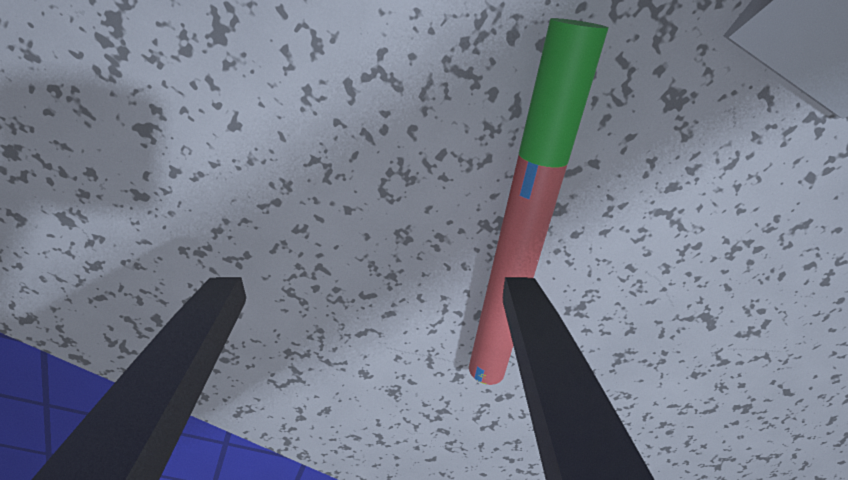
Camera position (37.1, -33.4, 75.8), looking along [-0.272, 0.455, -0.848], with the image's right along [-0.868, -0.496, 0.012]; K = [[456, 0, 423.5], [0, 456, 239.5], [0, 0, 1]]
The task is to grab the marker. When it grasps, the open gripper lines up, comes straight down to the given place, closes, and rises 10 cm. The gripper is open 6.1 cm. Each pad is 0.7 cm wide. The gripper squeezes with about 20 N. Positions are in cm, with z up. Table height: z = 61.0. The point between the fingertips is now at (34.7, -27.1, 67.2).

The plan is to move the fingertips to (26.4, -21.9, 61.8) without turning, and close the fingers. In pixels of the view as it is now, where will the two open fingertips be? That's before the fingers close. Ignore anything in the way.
(433, 366) and (572, 366)

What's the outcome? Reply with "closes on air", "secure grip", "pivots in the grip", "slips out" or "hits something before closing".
secure grip

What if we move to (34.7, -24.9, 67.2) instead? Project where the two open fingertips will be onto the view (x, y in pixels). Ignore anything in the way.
(217, 346) and (454, 345)

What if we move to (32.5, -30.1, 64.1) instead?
(392, 173) and (612, 174)

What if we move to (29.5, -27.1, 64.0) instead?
(433, 288) and (619, 288)

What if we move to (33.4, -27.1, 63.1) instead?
(326, 224) and (517, 224)

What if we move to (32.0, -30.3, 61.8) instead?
(413, 148) and (602, 148)

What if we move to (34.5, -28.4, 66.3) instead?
(281, 231) and (534, 231)

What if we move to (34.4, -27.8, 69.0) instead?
(242, 324) and (550, 324)

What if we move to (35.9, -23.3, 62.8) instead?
(218, 271) and (394, 272)
